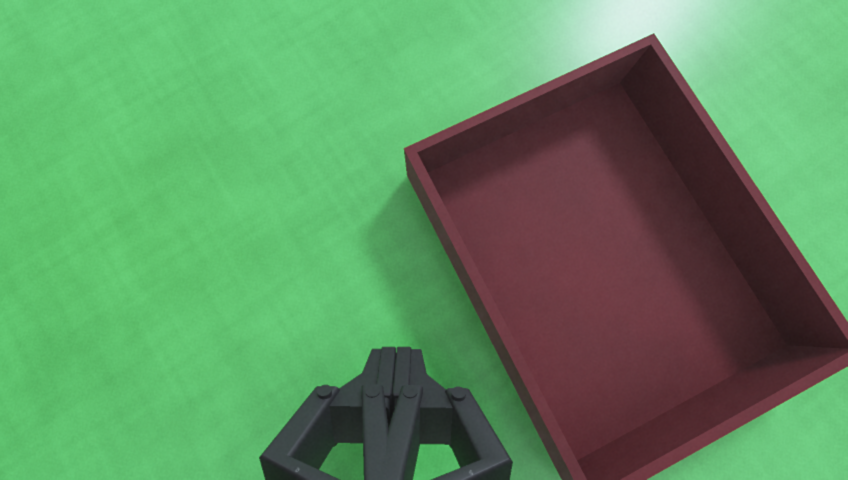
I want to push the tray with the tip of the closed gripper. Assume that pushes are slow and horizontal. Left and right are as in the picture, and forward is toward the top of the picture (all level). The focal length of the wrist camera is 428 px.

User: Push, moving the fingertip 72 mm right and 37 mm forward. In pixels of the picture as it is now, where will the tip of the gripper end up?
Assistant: (584, 267)

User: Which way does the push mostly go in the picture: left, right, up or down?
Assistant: right

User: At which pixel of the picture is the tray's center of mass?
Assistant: (601, 255)

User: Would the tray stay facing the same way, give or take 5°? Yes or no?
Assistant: Yes

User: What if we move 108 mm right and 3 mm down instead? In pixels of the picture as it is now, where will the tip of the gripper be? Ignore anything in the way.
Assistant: (685, 365)

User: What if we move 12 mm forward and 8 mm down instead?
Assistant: (398, 332)
